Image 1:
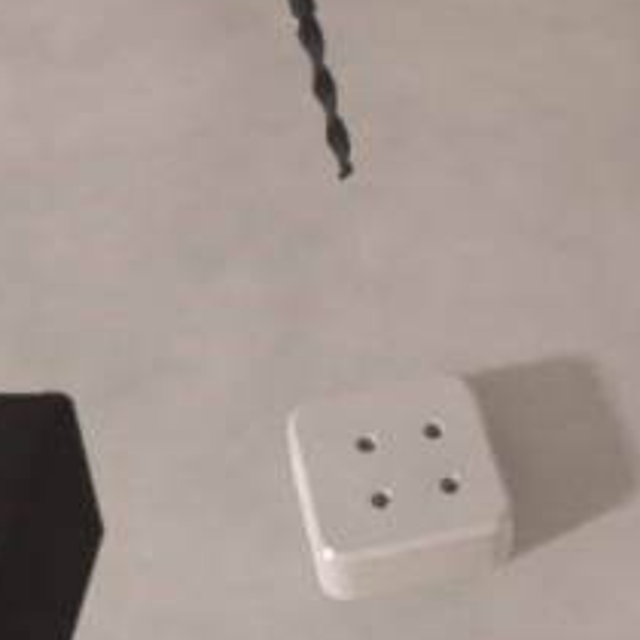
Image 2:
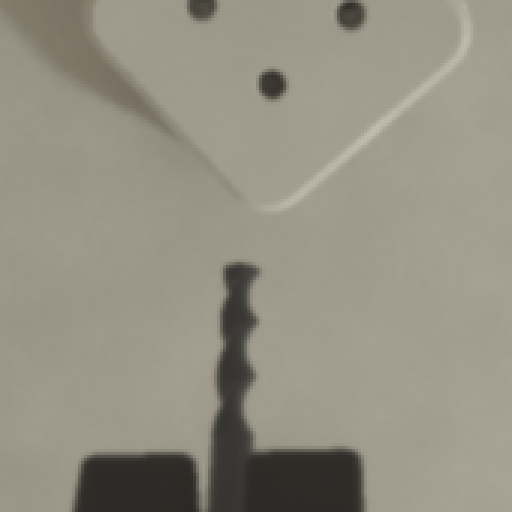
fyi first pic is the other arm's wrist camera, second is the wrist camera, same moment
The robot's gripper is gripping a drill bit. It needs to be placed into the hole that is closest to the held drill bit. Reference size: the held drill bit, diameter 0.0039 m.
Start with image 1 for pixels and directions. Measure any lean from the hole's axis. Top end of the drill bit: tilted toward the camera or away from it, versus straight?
Away
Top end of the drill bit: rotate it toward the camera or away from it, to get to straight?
Toward
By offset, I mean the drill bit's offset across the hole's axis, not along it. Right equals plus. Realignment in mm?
-0.7 mm
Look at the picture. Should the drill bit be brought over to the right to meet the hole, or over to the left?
left
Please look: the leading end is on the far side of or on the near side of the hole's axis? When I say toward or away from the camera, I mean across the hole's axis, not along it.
Far side
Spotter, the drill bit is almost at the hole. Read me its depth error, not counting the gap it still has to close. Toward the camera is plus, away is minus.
-1.9 mm
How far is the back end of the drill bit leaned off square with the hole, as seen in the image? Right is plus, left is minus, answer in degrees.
-8°
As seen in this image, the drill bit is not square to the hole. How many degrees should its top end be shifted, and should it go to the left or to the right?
8 degrees, to the right
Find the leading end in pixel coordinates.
(346, 173)
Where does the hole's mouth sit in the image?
(366, 443)
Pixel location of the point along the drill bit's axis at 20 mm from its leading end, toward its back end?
(320, 73)
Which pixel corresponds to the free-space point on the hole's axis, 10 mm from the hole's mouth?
(363, 414)
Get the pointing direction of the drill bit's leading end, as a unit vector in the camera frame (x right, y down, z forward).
[0.15, 0.65, 0.74]
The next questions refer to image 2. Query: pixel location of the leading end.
(242, 270)
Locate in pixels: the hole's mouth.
(271, 85)
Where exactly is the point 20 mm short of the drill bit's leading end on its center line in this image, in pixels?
(236, 376)
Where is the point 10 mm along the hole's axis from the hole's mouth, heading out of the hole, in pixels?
(270, 103)
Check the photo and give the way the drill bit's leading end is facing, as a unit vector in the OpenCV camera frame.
[-0.01, -0.61, 0.80]
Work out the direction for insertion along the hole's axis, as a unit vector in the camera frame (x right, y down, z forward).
[-0.01, -0.47, 0.89]
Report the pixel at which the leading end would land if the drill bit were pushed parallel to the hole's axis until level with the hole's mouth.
(257, 88)
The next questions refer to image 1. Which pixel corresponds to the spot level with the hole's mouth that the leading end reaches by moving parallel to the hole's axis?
(368, 436)
